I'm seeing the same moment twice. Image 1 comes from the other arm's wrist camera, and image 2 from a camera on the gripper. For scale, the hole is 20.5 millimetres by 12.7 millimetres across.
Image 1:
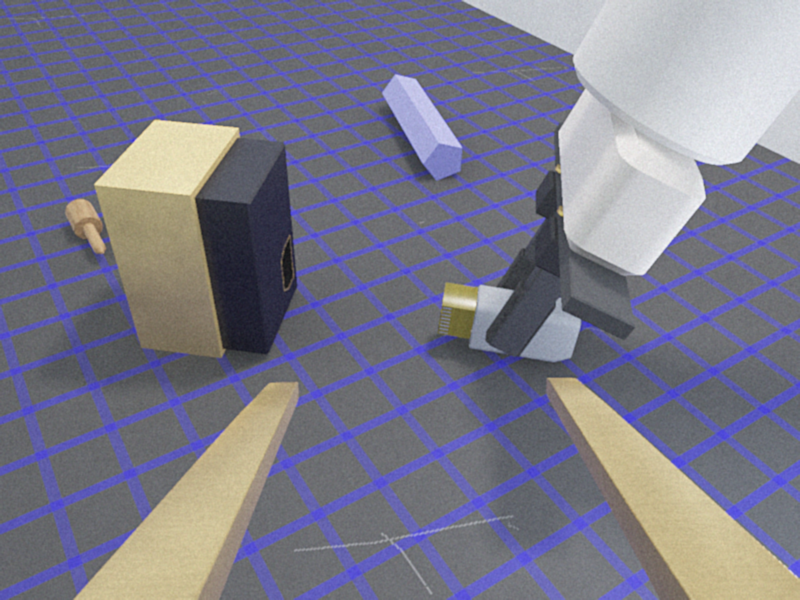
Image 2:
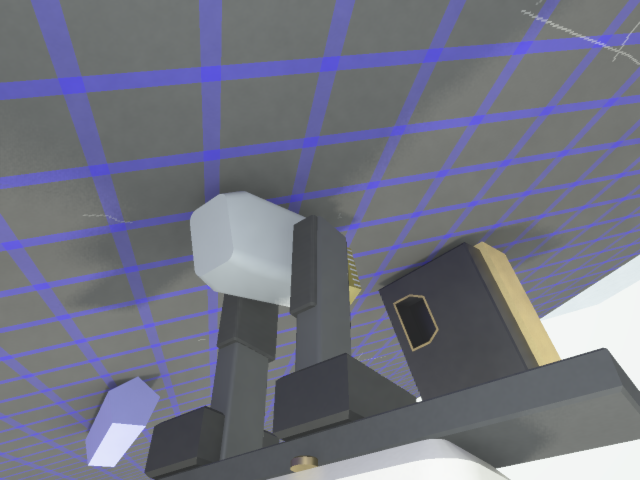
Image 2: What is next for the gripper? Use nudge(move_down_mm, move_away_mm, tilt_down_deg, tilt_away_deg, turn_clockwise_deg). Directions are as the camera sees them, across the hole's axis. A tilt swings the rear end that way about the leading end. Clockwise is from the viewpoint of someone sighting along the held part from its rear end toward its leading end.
nudge(10.4, 3.2, 3, -2, -5)
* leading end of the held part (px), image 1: [441, 310]
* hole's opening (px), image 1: [287, 266]
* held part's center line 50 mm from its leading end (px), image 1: [566, 331]
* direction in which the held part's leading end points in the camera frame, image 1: [-0.98, -0.16, 0.06]
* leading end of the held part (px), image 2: [341, 276]
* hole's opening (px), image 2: [416, 319]
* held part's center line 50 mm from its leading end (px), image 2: [221, 237]
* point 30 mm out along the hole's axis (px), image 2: [381, 314]
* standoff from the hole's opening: 65.1 mm
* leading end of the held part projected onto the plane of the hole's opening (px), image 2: [427, 296]
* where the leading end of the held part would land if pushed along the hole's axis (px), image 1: [282, 291]
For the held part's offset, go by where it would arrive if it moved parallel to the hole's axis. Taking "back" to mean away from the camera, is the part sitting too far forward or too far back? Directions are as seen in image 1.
too far forward
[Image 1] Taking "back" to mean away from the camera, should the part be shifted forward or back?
back
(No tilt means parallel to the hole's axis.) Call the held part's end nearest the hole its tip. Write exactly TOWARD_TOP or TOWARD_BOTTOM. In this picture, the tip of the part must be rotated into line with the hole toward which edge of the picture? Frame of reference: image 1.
TOWARD_BOTTOM
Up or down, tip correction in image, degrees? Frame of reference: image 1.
Down 2.7°
